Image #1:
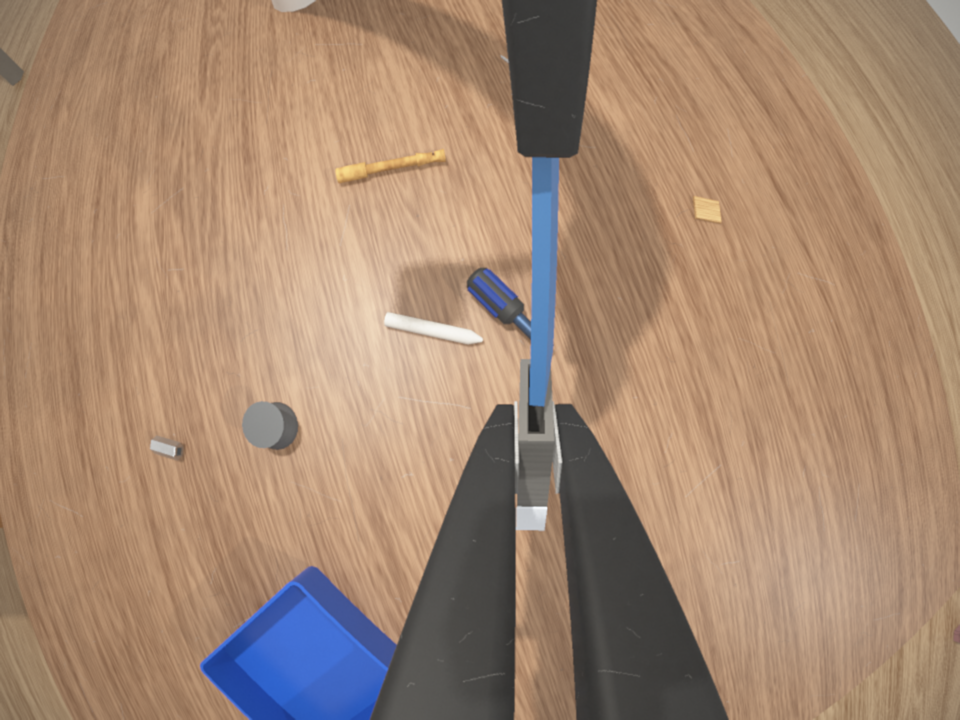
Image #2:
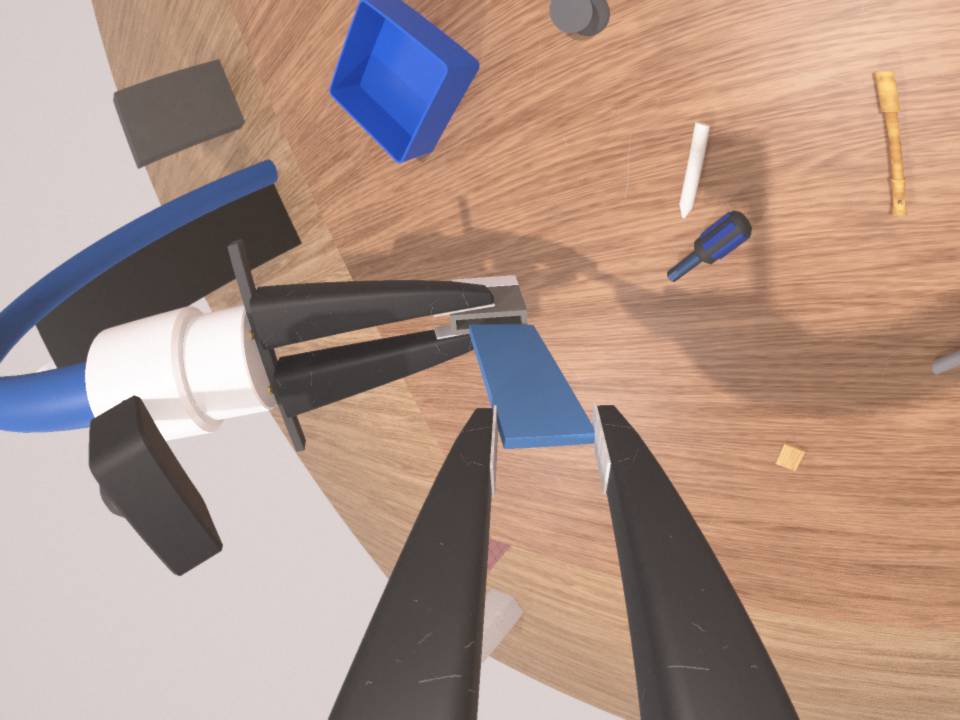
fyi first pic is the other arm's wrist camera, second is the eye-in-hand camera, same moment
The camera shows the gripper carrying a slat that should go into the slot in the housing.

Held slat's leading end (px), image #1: (542, 375)
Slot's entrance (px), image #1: (535, 396)
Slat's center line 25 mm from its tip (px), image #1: (544, 312)
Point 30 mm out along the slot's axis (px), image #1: (538, 325)
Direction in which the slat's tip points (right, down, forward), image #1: [0.04, 0.83, 0.55]
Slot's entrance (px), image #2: (489, 322)
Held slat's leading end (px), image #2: (501, 328)
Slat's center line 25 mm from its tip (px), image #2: (511, 350)
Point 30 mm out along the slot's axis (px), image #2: (492, 348)
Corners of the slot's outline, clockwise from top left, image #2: (455, 320), (521, 315), (521, 325), (456, 329)
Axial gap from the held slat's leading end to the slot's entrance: 4.1 mm
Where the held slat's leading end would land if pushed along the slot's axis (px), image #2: (500, 325)
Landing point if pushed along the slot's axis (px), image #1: (541, 384)
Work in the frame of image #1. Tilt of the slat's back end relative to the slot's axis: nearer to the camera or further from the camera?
Further
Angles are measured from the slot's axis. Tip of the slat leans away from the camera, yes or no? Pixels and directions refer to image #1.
No
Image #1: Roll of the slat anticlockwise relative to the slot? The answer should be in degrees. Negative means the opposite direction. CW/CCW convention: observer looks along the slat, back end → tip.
-7
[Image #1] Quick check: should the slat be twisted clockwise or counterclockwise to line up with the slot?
counterclockwise
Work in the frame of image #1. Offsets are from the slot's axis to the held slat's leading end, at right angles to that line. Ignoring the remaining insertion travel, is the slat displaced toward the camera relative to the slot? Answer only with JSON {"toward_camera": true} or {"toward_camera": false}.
{"toward_camera": false}
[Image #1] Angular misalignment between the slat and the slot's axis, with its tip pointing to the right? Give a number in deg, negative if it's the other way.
0
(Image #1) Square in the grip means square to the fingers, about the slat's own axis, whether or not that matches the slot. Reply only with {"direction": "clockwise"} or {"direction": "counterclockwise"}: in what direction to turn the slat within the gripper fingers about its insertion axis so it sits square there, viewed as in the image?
{"direction": "counterclockwise"}
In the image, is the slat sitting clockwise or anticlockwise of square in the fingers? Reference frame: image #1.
clockwise
